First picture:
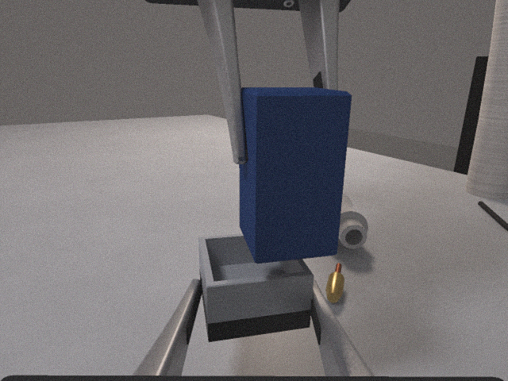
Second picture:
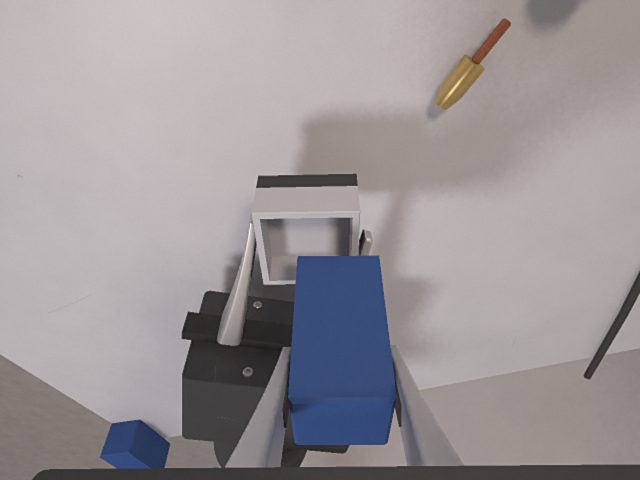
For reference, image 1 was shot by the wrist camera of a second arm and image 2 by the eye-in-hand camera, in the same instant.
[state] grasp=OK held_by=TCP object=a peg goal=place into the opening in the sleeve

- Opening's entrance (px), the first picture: (250, 253)
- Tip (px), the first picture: (284, 241)
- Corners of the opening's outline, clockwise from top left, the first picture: (205, 238), (278, 232), (304, 271), (213, 281)
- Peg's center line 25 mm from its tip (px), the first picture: (286, 180)
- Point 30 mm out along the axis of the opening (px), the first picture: (251, 184)
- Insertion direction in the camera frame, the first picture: [-0.02, 0.95, 0.31]
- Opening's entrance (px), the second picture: (308, 251)
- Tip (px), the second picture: (337, 280)
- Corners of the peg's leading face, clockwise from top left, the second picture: (300, 256), (375, 255), (371, 302), (304, 303)
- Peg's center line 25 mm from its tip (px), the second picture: (339, 334)
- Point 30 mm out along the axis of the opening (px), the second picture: (306, 312)
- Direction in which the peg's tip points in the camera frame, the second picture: [0.01, -0.68, 0.73]
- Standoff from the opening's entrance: 8 mm
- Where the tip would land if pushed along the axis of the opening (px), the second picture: (337, 265)
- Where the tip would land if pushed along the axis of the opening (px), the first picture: (283, 261)
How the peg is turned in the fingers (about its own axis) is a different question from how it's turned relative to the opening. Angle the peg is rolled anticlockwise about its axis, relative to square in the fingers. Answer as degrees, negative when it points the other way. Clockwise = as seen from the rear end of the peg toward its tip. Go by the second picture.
-1
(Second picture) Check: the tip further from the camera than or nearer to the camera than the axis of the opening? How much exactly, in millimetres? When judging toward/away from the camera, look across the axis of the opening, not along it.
8 mm further
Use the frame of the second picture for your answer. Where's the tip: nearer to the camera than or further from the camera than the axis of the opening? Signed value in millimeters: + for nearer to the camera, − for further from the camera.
-8
